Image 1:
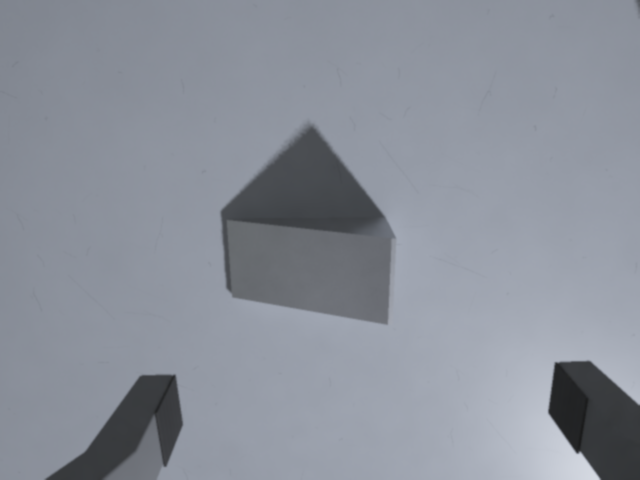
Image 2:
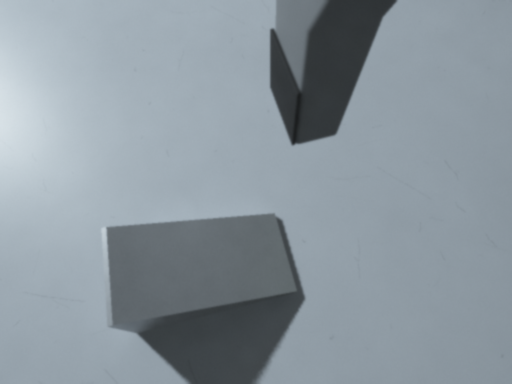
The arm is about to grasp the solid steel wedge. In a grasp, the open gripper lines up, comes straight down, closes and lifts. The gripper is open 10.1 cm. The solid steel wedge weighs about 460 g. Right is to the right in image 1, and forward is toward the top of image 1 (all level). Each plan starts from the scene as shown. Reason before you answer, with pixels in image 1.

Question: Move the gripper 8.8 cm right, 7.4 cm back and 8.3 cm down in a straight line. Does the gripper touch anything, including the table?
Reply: Path of the gripper's tip: (364, 393) to (525, 416)
Height above the table: 11.6 cm to 3.3 cm
Nothing is in the way.
Answer: No

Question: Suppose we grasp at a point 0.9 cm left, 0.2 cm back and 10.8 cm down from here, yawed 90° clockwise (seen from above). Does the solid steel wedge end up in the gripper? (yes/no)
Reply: Open fingertips: (323, 156) and (328, 351)
Their height above the table: 0.8 cm
Way in: clear.
The fingers overlap it by 1.8 cm from their tips.
Width at the pads: 4.1 cm
Once gripped, the pads press on it head-on.
Weight: about 460 g
Center of mass: (329, 265), 0.1 cm horizontally from the middle of where it's gripped
The pads can hold that.
Answer: yes

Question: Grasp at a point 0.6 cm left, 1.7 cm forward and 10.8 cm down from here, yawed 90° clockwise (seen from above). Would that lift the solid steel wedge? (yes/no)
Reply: Open fingertips: (329, 115) and (333, 319)
Their height above the table: 0.8 cm
Way in: clear.
The fingers overlap it by 1.9 cm from their tips.
Width at the pads: 4.0 cm
Once gripped, the pads press on it head-on.
Weight: about 460 g
Center of mass: (329, 265), 0.2 cm horizontally from the middle of where it's gripped
The pads can hold that.
Answer: yes

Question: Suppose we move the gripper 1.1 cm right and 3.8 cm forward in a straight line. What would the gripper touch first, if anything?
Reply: Path of the gripper's tip: (364, 393) to (415, 261)
Height above the table: 11.6 cm to 11.6 cm
Nothing is in the way.
Answer: Nothing
